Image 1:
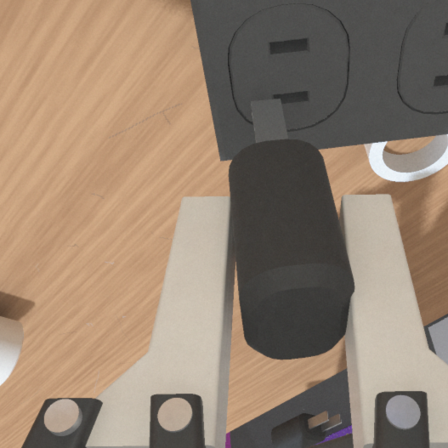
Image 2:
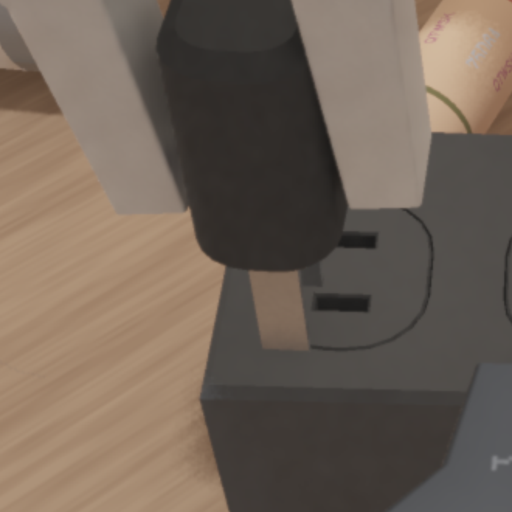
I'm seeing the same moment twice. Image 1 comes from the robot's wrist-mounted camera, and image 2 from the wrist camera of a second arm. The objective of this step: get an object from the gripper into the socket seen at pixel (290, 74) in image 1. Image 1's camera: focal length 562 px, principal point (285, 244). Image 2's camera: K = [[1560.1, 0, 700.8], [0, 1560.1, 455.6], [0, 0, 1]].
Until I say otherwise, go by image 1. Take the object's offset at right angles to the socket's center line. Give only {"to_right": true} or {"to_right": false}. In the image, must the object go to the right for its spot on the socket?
{"to_right": true}
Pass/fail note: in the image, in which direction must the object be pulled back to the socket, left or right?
Right
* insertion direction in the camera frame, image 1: [-0.13, -0.79, 0.60]
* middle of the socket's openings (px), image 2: (345, 270)
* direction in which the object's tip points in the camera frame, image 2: [-0.09, 0.64, 0.76]
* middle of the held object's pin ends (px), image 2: (294, 315)
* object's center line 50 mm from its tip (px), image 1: (297, 316)
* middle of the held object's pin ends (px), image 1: (266, 125)
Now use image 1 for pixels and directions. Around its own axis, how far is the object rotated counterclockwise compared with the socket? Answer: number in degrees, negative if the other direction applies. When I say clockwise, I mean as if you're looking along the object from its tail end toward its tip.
-2
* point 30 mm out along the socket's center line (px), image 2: (325, 111)
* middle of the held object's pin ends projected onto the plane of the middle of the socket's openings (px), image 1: (265, 119)
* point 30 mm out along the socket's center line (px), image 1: (312, 178)
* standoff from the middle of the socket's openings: 2 mm
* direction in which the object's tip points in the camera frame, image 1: [-0.12, -0.76, 0.64]
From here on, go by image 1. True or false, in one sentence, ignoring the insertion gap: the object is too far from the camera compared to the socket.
True, it is too far from the camera.
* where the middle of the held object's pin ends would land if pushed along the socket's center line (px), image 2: (296, 325)
